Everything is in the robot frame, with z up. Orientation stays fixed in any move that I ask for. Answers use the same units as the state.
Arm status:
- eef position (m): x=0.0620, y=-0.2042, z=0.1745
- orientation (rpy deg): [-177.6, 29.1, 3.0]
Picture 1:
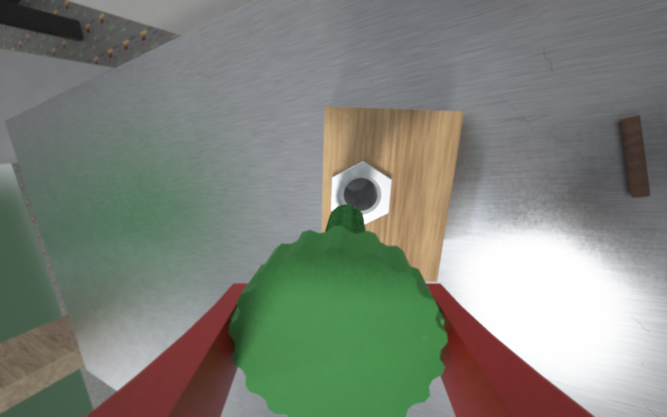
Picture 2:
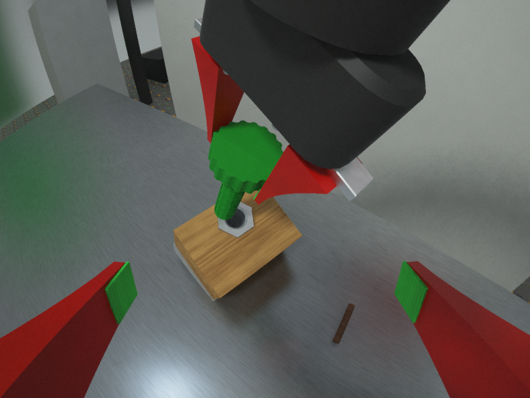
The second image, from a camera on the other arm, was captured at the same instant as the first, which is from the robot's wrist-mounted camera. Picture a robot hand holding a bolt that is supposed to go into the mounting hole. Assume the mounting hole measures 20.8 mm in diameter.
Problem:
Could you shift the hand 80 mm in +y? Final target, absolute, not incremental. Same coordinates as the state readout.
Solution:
x=0.0620, y=-0.1242, z=0.1745
